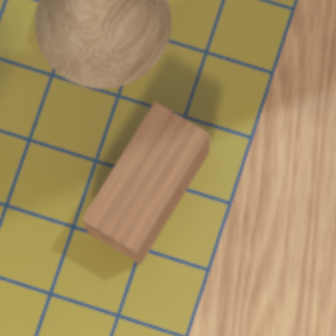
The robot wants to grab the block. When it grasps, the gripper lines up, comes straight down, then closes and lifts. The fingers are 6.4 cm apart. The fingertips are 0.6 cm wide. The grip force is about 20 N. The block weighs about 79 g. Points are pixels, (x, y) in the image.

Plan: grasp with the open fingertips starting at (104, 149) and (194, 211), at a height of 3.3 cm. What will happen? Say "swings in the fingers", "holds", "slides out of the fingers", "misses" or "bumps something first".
holds
